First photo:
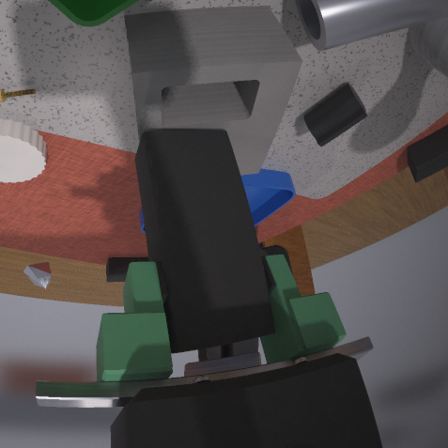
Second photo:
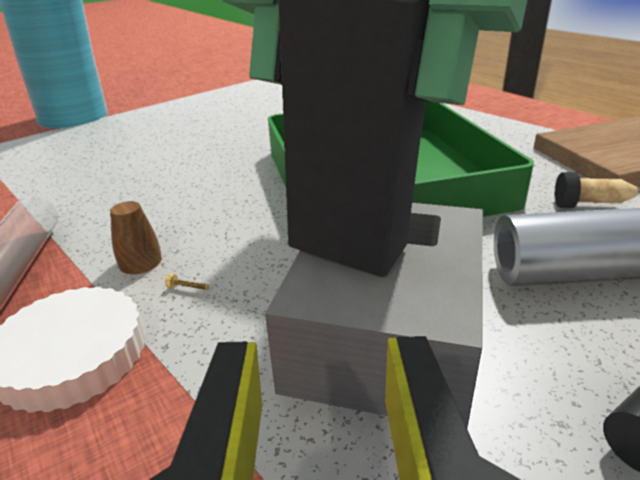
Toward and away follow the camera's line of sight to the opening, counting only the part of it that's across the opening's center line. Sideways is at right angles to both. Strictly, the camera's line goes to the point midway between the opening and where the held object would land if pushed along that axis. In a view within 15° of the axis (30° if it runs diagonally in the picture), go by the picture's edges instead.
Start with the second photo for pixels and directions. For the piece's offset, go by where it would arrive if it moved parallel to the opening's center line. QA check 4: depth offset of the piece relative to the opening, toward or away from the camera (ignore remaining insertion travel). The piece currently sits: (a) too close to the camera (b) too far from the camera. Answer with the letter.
a

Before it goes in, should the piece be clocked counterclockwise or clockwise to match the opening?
counterclockwise

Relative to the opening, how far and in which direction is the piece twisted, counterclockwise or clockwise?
It's twisted 13° clockwise.

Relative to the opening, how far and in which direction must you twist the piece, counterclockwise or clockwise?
Twist it 13° counterclockwise.

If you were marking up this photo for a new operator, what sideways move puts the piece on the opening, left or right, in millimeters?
Right, 16.5 mm

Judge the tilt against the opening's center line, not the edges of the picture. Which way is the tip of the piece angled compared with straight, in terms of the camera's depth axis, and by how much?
Away from the camera, 3°

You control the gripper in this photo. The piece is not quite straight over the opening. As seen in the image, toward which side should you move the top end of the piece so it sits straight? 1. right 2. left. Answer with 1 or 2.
2

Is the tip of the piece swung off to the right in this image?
No.
